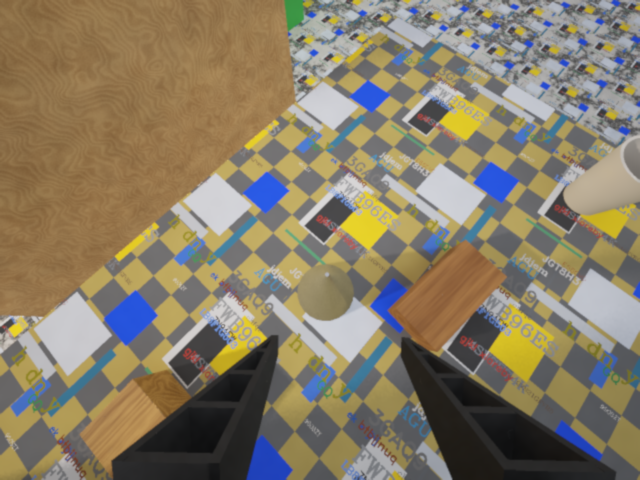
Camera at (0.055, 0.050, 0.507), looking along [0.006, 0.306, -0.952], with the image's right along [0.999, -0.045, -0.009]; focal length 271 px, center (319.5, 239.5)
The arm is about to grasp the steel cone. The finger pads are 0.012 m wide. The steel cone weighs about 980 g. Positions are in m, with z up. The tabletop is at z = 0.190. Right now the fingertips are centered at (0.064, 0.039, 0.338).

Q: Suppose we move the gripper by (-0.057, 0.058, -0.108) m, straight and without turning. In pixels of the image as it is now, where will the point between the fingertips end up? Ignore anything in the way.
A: (273, 280)

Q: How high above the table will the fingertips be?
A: 0.040 m

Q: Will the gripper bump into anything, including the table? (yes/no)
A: yes
